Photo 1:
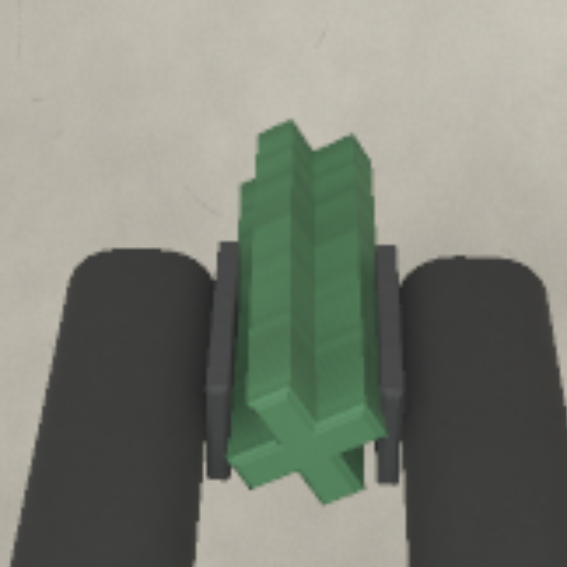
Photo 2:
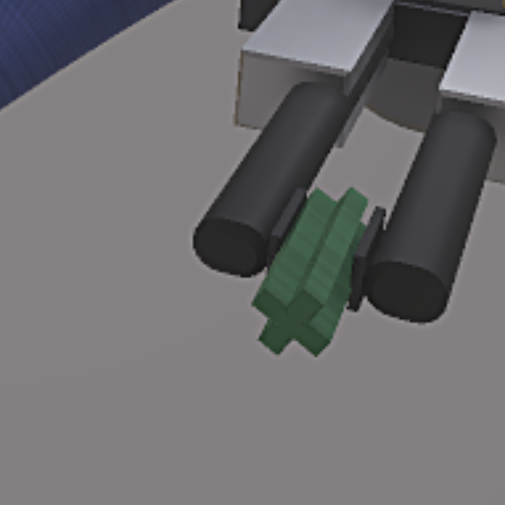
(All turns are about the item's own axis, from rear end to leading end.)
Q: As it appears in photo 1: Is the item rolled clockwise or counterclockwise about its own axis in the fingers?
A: counterclockwise

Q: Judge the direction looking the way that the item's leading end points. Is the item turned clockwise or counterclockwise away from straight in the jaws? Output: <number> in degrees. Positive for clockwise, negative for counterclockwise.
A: -29.7

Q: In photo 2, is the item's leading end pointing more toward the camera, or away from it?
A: toward

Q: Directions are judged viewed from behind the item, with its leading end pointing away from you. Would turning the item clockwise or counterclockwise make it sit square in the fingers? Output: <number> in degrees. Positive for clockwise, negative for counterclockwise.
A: 29.7
